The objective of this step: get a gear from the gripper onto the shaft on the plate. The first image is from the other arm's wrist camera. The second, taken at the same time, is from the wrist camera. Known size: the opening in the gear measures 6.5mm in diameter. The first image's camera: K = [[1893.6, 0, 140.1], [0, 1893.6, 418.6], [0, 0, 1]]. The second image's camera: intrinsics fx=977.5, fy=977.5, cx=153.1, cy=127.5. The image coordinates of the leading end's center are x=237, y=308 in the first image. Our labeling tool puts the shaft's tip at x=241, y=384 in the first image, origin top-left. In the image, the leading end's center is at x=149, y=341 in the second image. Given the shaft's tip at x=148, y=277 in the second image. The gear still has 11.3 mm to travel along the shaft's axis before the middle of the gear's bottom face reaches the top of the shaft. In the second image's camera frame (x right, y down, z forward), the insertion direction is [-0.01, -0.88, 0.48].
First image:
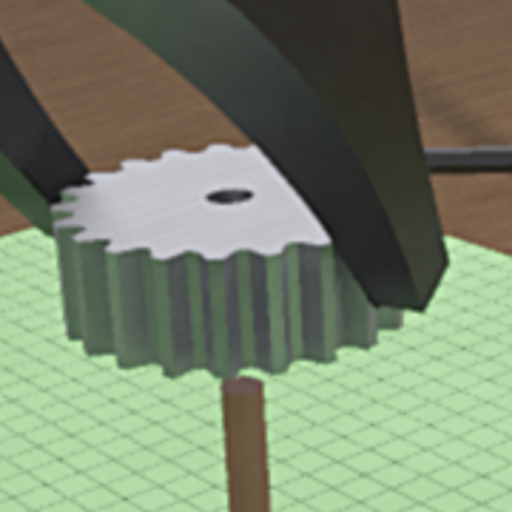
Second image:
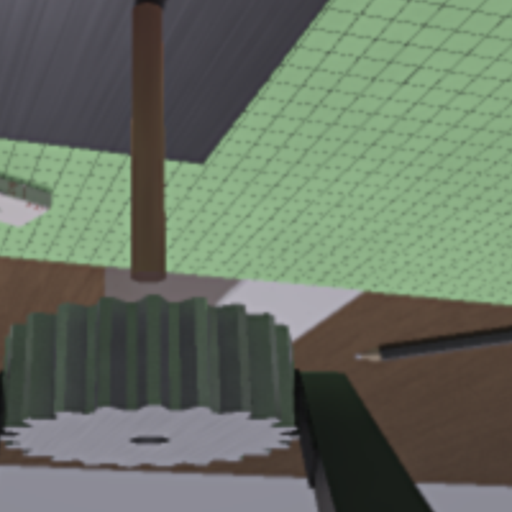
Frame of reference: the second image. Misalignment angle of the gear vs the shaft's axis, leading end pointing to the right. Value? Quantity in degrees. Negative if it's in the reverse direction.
0.0
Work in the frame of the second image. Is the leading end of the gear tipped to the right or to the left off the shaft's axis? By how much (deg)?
0.0 degrees
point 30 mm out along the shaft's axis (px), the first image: x=228, y=176
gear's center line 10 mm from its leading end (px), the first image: x=232, y=238
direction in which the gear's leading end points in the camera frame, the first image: [0.08, 0.90, 0.42]
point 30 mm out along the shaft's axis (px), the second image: x=149, y=458
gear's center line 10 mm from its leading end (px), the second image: x=149, y=402
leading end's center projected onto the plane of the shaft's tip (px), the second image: x=148, y=277
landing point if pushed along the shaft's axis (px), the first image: x=242, y=384
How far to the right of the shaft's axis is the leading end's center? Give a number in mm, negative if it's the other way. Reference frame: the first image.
0.0
